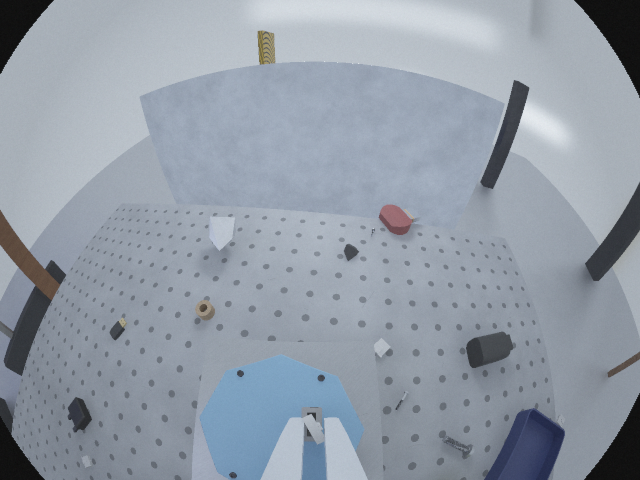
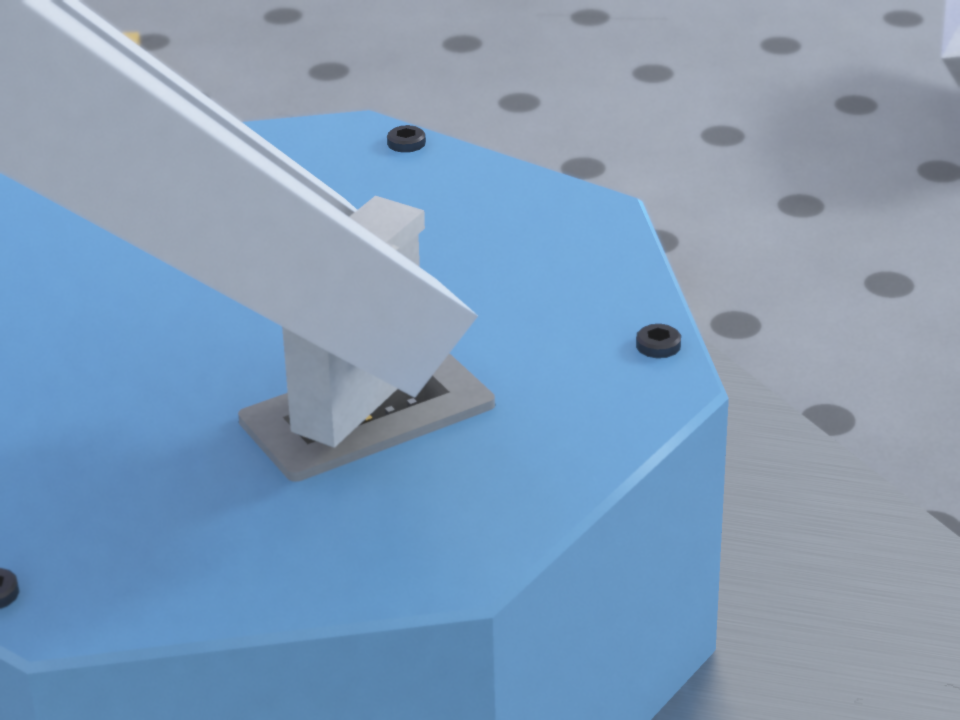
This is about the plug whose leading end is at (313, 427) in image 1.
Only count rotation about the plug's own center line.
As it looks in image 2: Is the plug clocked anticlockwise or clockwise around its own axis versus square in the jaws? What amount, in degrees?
anticlockwise, 28°
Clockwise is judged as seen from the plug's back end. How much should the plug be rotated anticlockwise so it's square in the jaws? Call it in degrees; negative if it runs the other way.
-28
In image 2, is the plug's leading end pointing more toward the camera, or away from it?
away
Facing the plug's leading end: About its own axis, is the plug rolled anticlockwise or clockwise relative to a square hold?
clockwise
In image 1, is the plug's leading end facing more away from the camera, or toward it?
away
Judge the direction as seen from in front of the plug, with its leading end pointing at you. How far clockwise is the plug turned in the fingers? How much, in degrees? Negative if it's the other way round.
28
